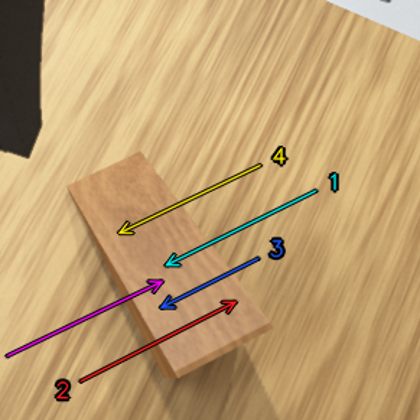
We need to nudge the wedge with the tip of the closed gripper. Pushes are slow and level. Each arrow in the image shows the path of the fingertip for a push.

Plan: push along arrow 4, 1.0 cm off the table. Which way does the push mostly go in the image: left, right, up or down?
left

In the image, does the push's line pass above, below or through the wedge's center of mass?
Above it

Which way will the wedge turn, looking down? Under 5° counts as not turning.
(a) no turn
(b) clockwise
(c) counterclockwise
c
